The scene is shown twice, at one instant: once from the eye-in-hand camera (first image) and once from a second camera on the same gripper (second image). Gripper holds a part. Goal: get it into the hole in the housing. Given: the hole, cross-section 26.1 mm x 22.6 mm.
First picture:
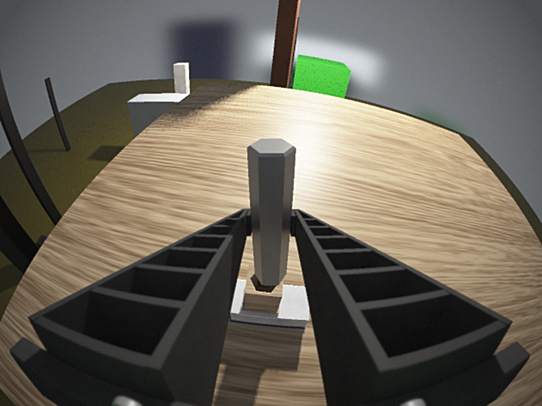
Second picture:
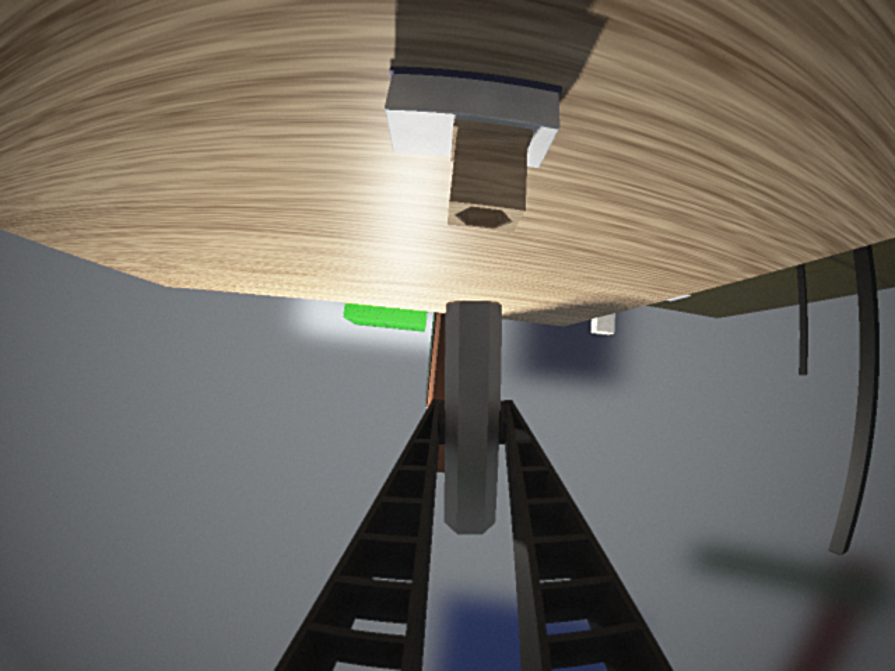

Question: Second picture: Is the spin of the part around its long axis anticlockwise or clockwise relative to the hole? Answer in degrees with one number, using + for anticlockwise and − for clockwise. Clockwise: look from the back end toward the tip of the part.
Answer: 4

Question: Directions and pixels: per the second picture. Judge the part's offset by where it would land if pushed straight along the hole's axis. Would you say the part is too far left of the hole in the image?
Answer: Yes

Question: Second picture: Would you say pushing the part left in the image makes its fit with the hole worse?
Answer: Yes

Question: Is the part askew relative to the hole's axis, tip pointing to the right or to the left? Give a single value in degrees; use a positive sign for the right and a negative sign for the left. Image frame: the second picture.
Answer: -5

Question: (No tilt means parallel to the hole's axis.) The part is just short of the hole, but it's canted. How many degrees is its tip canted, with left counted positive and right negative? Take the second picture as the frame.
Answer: +5°

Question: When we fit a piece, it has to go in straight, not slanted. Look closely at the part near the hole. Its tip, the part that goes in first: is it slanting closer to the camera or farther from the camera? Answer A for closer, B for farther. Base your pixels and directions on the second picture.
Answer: A

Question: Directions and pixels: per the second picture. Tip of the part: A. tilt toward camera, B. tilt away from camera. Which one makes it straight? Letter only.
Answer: B

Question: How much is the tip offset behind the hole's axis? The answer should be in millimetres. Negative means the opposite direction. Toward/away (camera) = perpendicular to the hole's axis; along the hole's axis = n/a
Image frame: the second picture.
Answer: -16.9

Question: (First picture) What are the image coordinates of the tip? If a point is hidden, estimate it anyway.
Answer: (270, 274)

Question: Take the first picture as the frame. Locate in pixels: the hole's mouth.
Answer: (264, 280)

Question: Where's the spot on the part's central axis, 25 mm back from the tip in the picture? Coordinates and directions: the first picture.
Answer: (270, 252)

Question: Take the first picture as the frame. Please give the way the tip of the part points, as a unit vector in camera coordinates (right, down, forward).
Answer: [-0.01, 0.80, 0.60]

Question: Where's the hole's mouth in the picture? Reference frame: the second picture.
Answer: (483, 218)

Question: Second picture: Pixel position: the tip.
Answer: (473, 301)

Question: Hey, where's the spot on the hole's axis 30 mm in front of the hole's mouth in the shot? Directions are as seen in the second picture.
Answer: (478, 280)

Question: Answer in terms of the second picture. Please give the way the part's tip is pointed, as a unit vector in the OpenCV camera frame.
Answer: [0.01, -1.00, -0.04]

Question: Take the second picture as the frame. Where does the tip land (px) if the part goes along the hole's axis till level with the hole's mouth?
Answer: (482, 203)

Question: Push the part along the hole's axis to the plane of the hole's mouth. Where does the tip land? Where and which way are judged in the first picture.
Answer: (266, 297)
